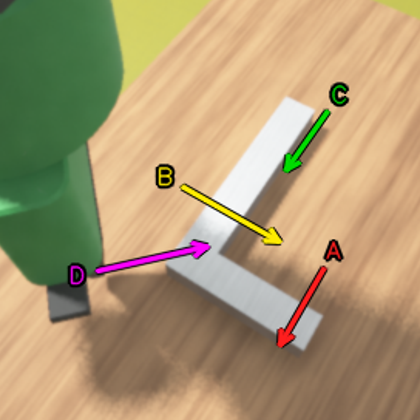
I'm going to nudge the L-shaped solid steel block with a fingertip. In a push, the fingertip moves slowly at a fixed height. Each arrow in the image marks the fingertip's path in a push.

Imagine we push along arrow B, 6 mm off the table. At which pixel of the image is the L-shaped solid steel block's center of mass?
(248, 222)

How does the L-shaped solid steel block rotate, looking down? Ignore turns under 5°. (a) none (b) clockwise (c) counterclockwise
a
